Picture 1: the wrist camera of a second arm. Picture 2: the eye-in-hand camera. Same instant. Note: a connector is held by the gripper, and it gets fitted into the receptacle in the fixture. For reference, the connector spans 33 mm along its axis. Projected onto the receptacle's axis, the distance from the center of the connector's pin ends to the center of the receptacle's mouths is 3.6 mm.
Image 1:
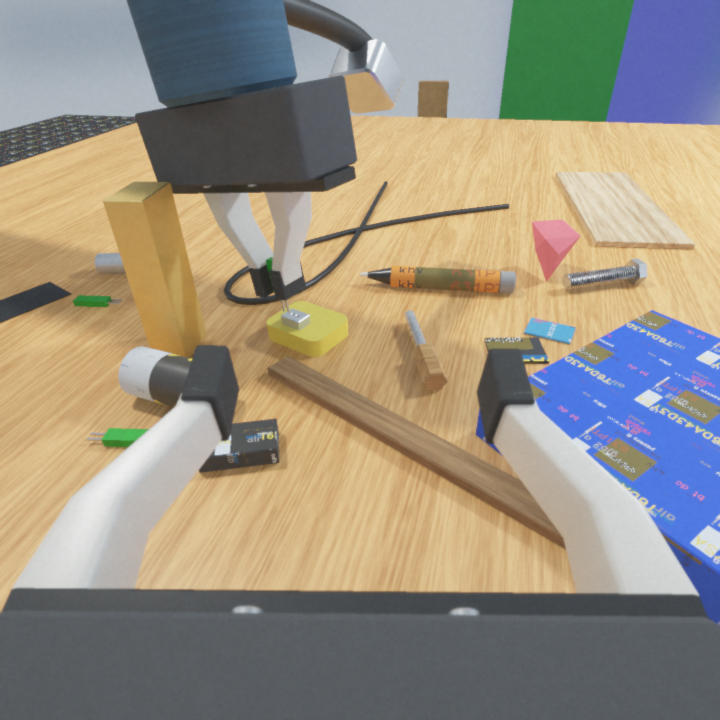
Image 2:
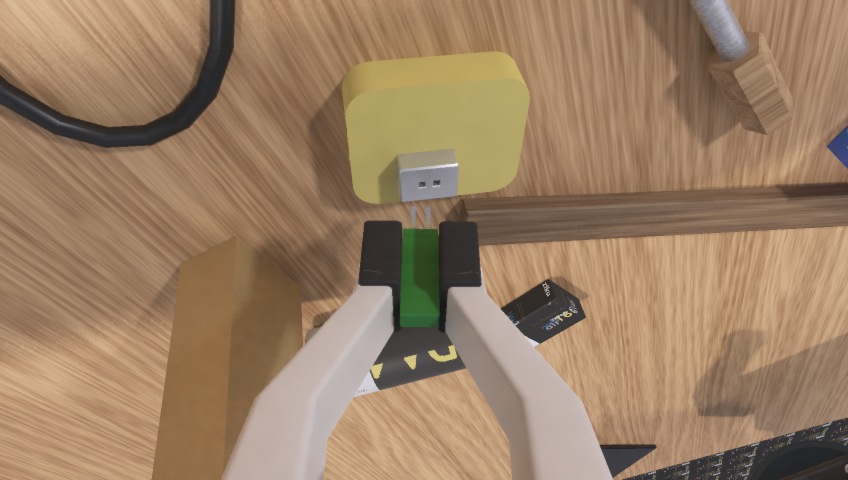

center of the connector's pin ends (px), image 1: [286, 311]
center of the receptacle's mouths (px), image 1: [295, 314]
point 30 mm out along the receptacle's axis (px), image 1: [289, 268]
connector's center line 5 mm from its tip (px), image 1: [284, 303]
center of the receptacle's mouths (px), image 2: [429, 184]
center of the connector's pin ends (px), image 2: [420, 208]
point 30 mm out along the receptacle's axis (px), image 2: [454, 283]
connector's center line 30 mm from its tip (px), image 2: [419, 311]
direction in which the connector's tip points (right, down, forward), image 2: [0.01, -0.75, 0.67]
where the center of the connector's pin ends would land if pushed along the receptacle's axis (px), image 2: [418, 197]
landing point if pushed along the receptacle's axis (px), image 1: [287, 316]

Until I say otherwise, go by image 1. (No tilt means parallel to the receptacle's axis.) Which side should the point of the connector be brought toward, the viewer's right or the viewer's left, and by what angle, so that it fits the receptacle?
The viewer's left, 7°

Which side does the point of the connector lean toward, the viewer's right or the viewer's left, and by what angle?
The viewer's right, 7°

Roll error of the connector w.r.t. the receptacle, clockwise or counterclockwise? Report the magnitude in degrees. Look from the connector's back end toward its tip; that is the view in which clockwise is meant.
0°

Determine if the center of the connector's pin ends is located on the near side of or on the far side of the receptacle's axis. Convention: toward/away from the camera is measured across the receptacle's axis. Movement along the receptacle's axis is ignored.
near side

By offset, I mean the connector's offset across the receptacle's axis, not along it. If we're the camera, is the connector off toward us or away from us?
toward us
